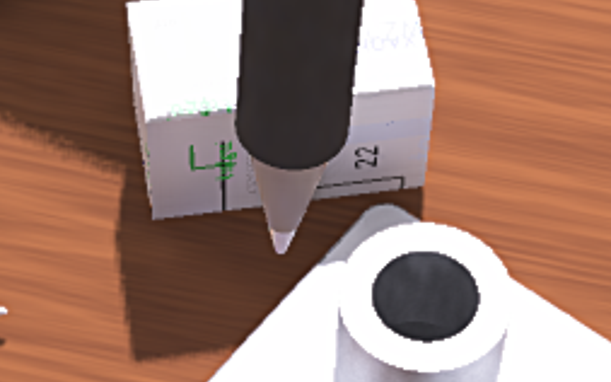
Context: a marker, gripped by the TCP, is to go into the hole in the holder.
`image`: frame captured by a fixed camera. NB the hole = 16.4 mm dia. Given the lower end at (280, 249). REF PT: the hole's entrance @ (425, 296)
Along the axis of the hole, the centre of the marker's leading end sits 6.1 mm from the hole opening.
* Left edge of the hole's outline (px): (370, 292)
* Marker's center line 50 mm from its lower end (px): (302, 10)
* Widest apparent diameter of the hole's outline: 110 px
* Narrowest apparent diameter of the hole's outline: 92 px
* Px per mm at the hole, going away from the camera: 5.7
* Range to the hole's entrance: 34.2 cm
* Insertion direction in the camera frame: [-0.01, 0.46, 0.89]
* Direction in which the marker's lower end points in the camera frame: [-0.05, 0.52, 0.85]
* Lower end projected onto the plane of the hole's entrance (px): (280, 272)
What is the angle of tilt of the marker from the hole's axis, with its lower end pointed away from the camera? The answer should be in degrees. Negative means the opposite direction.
-4
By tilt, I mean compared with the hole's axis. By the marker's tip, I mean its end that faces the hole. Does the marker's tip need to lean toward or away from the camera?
It needs to lean away from the camera.
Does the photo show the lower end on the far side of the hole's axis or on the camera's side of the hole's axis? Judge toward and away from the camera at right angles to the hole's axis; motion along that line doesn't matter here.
Far side
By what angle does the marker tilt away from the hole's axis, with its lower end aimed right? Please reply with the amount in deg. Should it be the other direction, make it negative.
-2
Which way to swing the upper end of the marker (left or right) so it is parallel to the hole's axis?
Left
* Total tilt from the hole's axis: 5°
